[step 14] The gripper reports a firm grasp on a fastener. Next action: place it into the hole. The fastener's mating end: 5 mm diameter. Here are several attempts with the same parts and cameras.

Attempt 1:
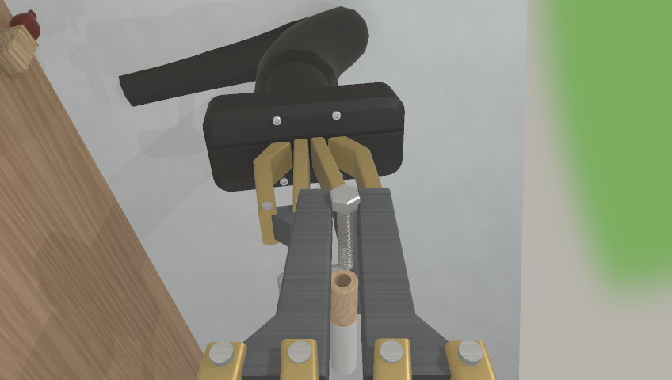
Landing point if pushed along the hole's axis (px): [346, 279]
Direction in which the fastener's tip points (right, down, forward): [0.02, 0.77, 0.64]

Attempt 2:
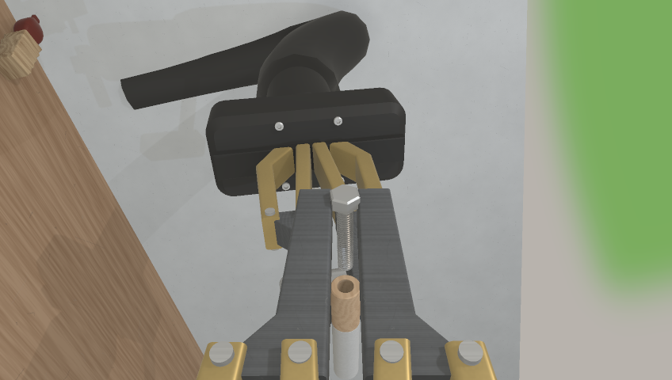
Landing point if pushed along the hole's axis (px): [345, 286]
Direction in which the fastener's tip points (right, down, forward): [0.01, 0.77, 0.64]

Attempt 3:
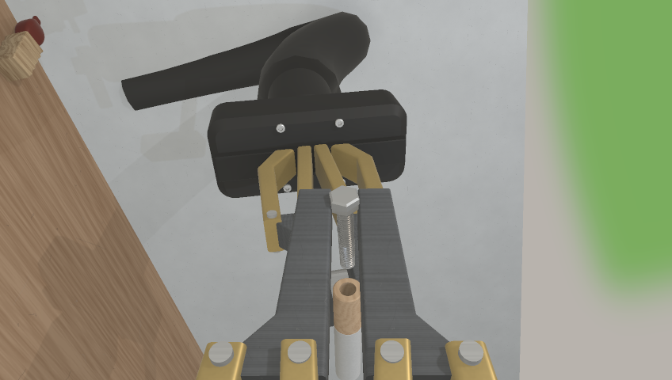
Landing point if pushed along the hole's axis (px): [347, 285]
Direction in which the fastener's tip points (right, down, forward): [0.04, 0.74, 0.67]

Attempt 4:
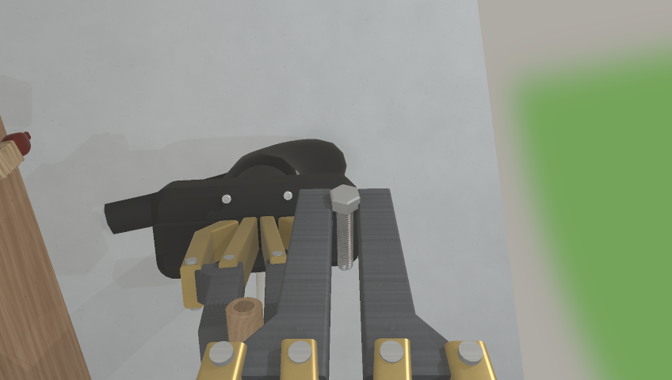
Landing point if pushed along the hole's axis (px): [345, 272]
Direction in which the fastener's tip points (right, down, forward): [0.01, 0.77, 0.64]

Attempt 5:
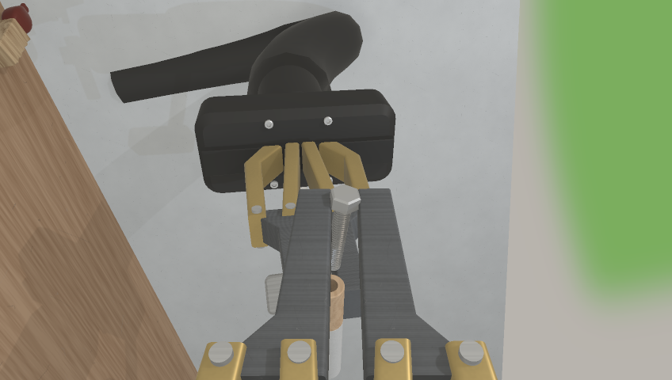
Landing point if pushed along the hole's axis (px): [332, 286]
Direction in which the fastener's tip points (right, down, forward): [-0.13, 0.77, 0.63]

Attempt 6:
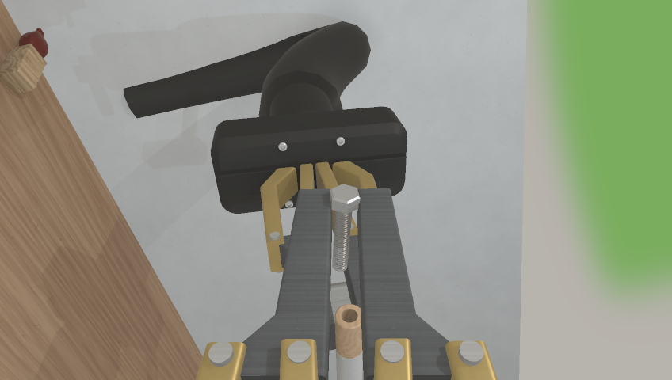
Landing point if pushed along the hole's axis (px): [340, 308]
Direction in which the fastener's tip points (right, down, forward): [-0.05, 0.78, 0.62]

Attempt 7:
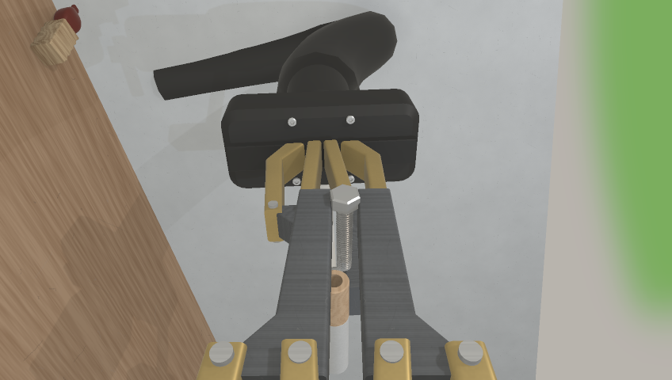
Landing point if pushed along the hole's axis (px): [343, 287]
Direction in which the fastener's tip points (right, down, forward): [-0.01, 0.77, 0.63]

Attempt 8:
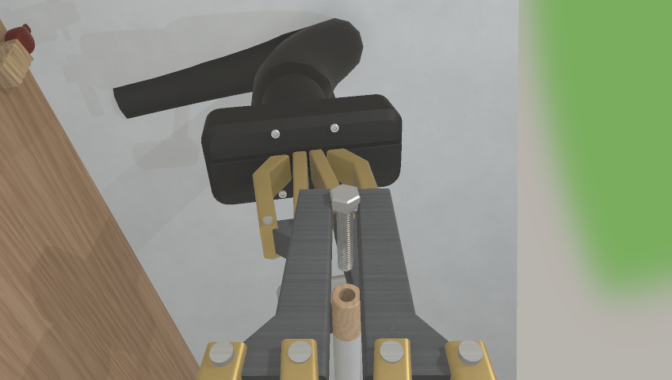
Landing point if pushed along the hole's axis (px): [345, 288]
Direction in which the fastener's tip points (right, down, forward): [0.01, 0.78, 0.63]
